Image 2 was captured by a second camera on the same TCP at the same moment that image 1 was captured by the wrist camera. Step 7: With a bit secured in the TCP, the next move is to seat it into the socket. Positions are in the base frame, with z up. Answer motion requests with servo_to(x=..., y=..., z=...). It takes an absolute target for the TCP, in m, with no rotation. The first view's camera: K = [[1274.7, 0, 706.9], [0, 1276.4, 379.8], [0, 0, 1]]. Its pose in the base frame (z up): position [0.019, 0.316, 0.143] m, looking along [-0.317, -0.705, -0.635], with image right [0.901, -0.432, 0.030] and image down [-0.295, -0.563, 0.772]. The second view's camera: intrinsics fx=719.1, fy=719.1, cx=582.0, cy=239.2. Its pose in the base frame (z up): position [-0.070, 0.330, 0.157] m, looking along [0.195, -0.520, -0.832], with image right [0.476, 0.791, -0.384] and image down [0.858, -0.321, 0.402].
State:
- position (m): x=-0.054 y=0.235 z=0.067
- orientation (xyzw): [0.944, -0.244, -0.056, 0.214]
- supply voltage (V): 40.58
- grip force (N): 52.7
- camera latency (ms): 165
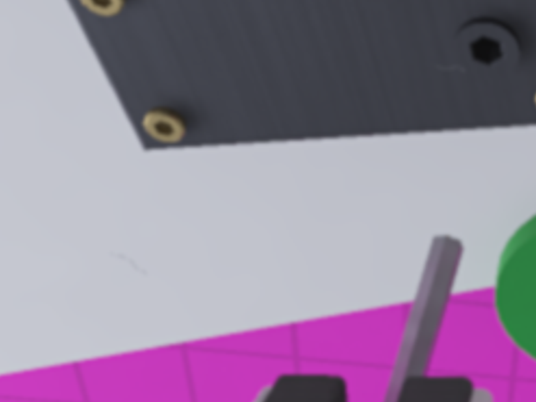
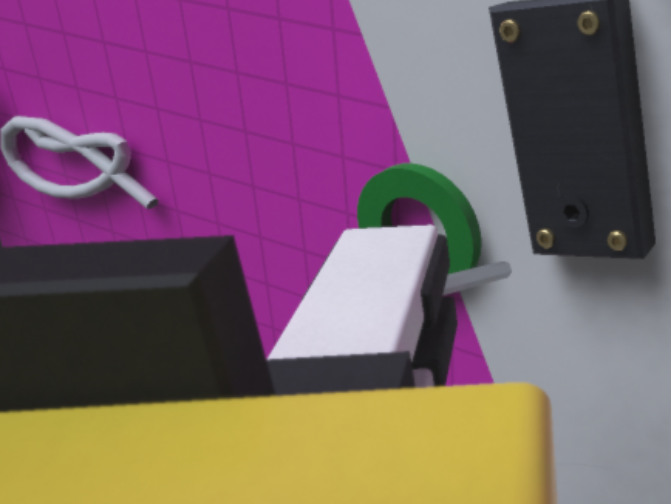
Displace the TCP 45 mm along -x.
servo_to(x=-0.099, y=0.235, z=0.067)
